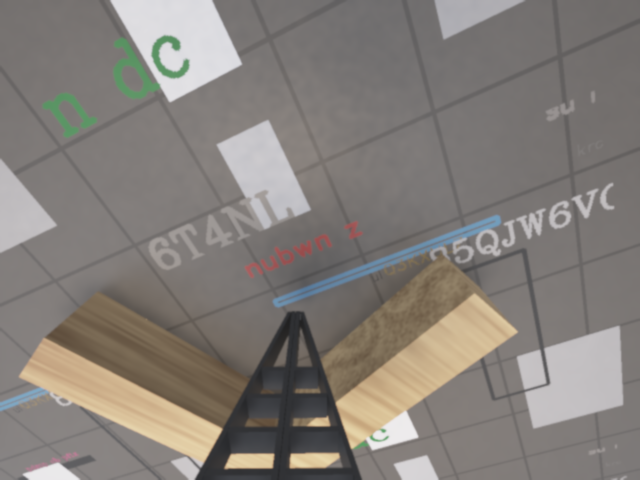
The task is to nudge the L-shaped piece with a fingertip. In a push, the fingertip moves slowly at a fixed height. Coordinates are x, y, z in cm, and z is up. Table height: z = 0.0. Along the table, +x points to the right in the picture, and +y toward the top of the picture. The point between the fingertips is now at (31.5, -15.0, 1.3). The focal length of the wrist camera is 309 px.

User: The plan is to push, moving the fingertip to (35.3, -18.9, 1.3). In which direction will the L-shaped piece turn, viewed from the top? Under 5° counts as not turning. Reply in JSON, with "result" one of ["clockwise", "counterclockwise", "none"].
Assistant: {"result": "clockwise"}

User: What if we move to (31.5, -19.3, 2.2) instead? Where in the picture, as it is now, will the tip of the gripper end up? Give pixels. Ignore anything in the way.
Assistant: (298, 409)

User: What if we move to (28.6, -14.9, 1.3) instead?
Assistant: (224, 317)
